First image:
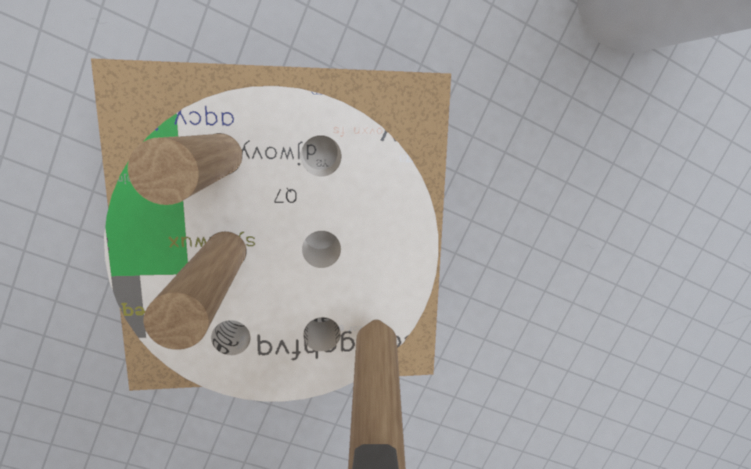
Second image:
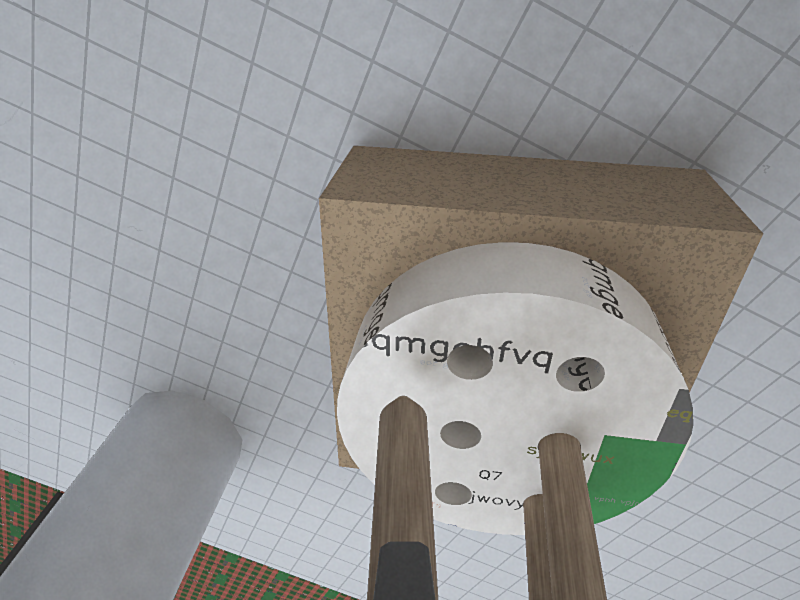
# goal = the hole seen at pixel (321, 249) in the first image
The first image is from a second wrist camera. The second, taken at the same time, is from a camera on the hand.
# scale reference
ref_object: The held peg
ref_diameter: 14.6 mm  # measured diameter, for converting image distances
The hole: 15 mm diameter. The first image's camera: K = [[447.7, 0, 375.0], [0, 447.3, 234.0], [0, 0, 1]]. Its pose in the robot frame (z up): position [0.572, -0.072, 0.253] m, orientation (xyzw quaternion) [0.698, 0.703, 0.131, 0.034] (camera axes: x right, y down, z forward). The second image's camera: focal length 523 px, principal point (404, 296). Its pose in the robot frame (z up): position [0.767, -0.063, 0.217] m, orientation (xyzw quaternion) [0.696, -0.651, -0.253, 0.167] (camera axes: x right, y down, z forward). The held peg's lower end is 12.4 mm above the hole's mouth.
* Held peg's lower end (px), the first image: (376, 325)
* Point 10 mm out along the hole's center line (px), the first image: (322, 256)
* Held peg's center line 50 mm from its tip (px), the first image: (376, 433)
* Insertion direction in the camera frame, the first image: [-0.13, -0.23, 0.96]
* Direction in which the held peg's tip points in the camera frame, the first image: [0.00, -0.41, 0.91]
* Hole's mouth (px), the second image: (460, 435)
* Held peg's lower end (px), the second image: (403, 402)
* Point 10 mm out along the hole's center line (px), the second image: (459, 457)
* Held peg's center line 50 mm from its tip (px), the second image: (402, 529)
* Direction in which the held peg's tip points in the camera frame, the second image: [0.00, -0.41, 0.91]
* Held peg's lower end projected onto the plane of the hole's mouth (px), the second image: (408, 376)
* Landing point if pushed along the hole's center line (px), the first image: (372, 312)
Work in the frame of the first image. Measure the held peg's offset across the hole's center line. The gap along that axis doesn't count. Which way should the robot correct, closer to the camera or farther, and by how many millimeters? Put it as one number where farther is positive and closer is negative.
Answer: -30.0 mm
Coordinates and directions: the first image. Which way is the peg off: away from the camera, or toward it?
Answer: away
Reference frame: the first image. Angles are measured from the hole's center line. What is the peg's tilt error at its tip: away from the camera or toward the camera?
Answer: The tip is off by 9° toward the camera.
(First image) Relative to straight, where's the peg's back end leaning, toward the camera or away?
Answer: It's leaning away from the camera.
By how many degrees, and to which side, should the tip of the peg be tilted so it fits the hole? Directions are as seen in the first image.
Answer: 10° to the left
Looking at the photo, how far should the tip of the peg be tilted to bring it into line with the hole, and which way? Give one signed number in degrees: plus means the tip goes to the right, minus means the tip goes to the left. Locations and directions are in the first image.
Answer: -10°
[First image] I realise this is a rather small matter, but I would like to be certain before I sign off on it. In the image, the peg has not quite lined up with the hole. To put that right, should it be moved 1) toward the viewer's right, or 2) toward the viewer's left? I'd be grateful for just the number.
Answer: 2
